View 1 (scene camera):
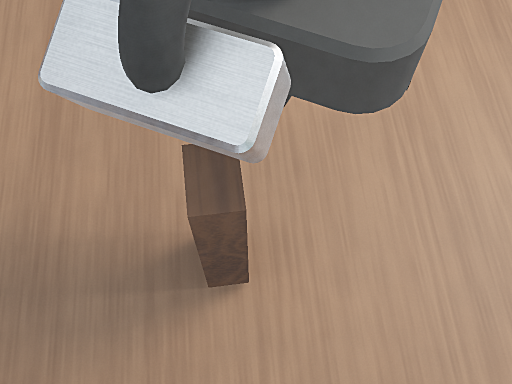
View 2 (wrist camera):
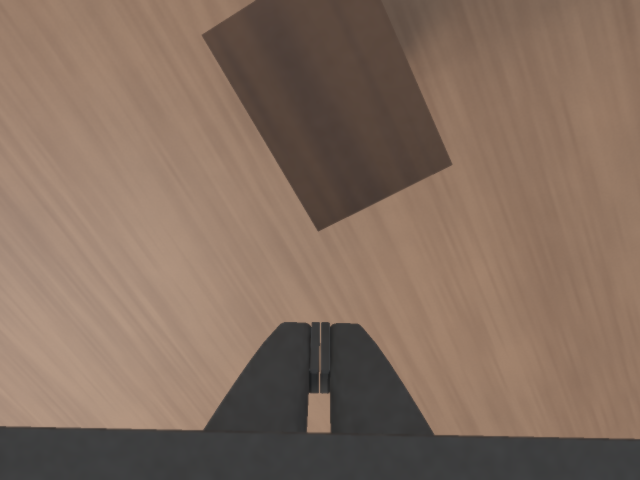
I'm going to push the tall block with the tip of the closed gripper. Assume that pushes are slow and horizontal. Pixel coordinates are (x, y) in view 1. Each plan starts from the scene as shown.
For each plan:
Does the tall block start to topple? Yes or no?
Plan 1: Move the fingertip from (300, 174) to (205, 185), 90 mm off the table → Yes
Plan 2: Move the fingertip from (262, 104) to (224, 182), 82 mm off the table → Yes
